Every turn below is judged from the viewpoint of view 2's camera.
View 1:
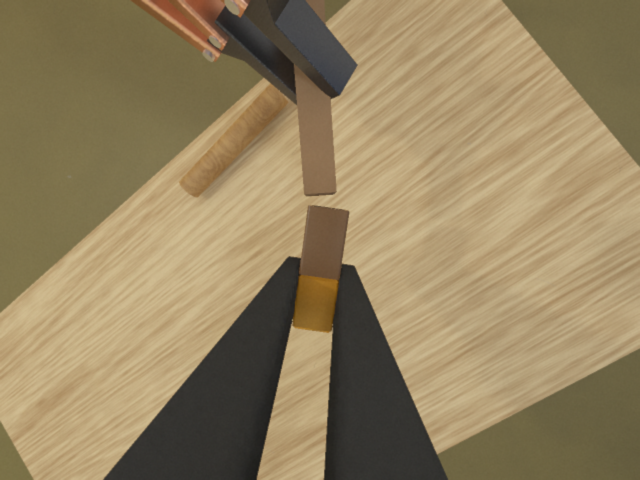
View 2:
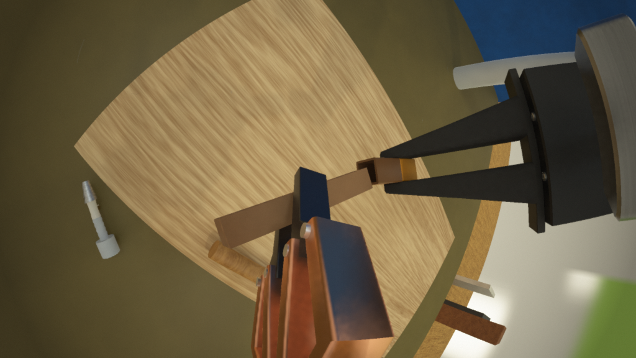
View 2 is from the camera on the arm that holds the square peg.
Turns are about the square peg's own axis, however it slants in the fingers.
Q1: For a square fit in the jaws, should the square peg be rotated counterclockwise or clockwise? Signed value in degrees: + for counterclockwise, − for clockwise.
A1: 27
